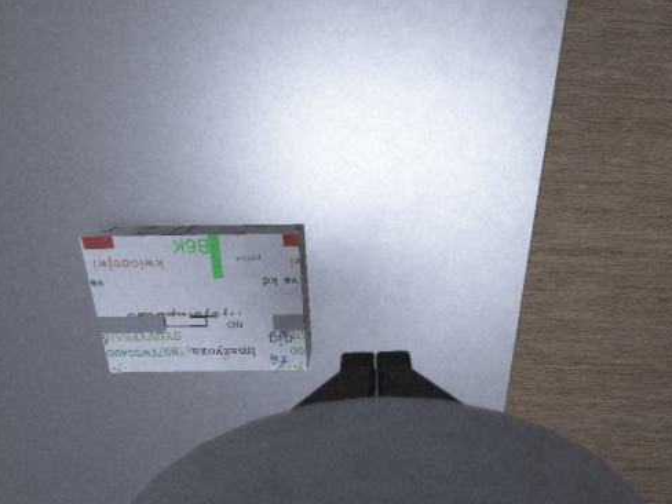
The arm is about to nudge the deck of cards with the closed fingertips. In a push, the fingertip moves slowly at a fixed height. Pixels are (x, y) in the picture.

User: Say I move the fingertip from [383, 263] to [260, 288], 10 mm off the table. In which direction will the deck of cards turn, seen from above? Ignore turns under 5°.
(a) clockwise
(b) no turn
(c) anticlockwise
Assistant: b
